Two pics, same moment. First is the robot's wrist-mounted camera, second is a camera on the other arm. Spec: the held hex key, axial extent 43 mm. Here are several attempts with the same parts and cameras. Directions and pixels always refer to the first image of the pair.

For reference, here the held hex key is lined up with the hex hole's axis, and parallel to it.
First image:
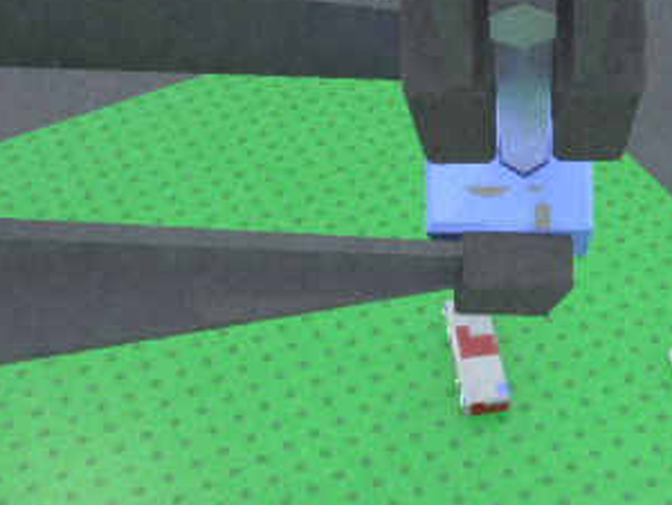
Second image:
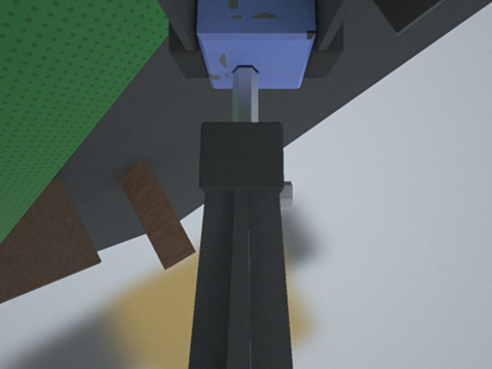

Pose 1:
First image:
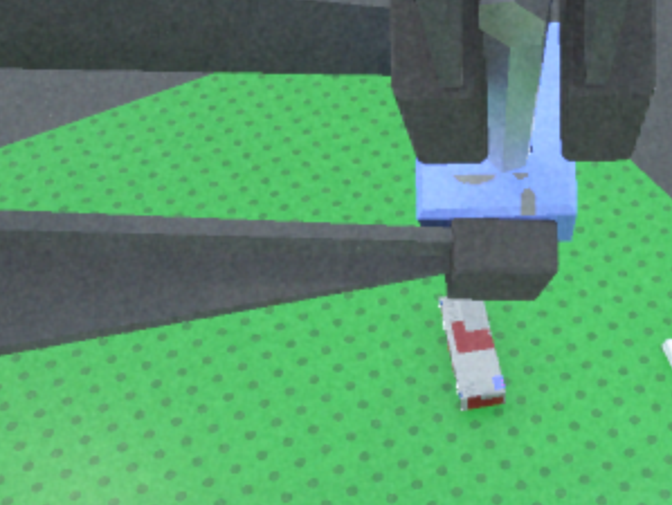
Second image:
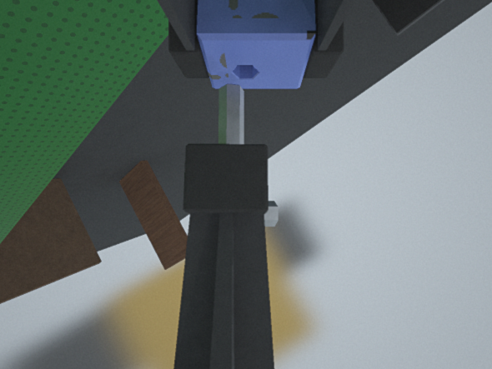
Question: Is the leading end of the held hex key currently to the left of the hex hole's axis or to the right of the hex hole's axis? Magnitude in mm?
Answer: 0 mm
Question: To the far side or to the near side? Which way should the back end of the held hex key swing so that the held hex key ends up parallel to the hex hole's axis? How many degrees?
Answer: 0 degrees
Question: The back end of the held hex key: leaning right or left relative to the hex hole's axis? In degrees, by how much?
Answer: right, 4 degrees
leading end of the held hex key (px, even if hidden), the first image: [507, 149]
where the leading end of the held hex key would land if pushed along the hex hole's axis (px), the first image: [508, 164]
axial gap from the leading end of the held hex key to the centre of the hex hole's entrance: 6 mm

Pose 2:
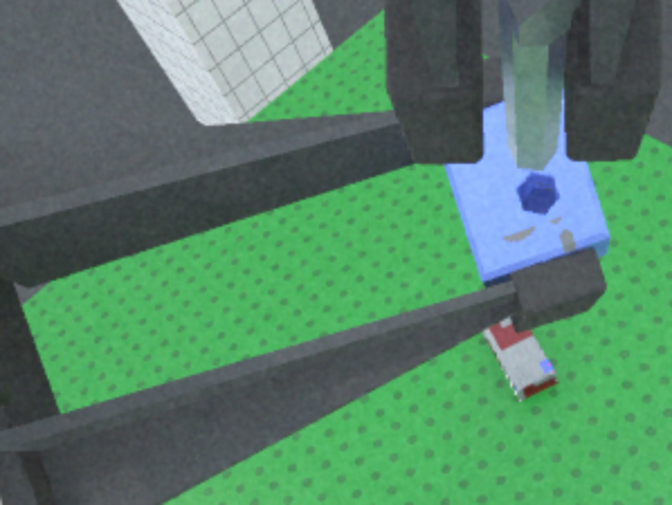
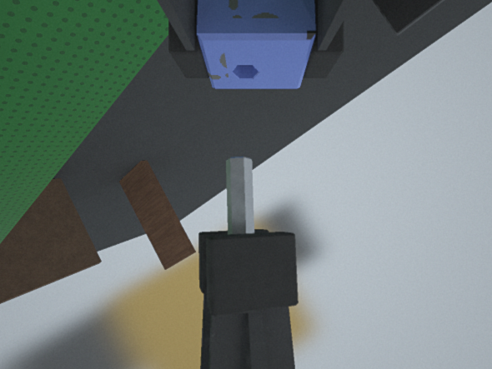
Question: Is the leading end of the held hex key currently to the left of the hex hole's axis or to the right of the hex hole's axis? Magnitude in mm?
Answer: 0 mm
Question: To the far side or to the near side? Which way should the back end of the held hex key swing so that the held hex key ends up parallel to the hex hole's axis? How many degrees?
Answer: near side, 3 degrees
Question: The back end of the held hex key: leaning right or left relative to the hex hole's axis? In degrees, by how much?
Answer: right, 4 degrees
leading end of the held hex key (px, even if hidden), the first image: [532, 148]
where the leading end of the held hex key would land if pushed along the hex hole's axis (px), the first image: [541, 202]
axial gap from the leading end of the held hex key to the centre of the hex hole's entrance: 29 mm
